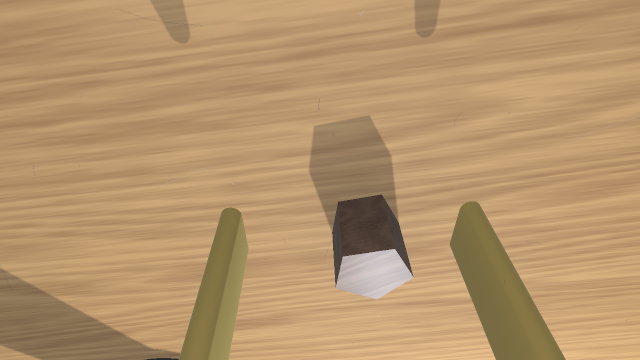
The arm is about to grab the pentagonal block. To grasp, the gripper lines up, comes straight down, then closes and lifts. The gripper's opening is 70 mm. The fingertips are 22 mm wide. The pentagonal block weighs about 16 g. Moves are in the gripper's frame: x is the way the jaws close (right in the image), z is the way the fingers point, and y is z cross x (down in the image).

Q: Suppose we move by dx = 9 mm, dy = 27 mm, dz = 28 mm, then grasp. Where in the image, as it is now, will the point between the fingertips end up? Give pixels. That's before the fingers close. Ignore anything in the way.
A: (362, 226)

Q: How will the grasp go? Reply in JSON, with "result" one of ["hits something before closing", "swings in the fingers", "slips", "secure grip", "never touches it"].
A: {"result": "secure grip"}

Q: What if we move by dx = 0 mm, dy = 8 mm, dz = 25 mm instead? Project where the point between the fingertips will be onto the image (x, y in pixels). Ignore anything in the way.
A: (344, 197)

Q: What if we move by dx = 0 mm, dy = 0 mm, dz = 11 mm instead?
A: (347, 206)

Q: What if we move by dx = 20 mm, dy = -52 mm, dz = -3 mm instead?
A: (441, 80)

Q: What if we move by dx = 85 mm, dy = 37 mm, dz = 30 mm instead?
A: (525, 234)
